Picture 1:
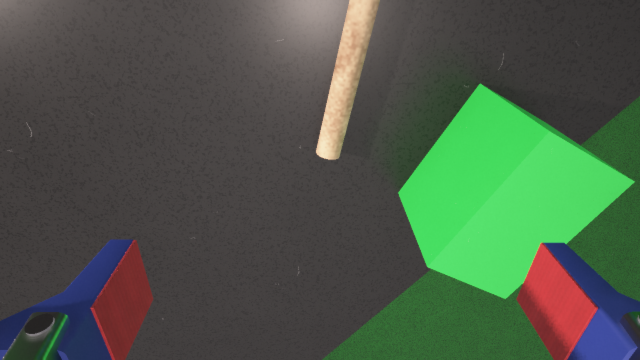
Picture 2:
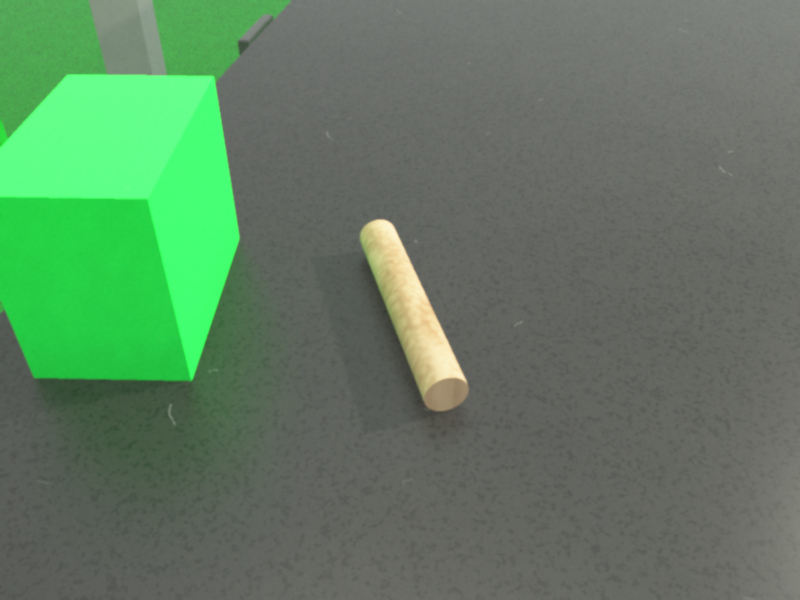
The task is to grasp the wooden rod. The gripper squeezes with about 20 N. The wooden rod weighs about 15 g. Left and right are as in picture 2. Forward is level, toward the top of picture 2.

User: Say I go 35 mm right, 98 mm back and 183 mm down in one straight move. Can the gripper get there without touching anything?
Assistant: No
